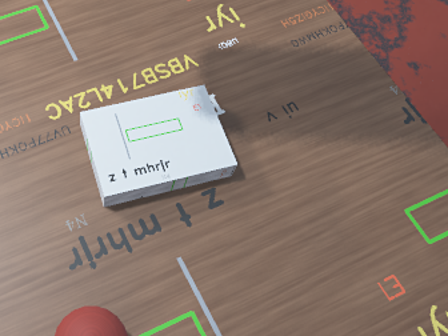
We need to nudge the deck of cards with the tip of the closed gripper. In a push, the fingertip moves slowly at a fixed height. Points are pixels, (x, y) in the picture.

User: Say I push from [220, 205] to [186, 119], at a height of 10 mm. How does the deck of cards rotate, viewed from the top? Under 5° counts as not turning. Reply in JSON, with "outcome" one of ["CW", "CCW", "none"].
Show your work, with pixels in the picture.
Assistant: In the picture, it goes mostly up.
The center of mass is at [155, 143].
The push's line passes right of the center of mass.
Pushing up, right of the center of mass, turns it counterclockwise.
Answer: {"outcome": "CCW"}
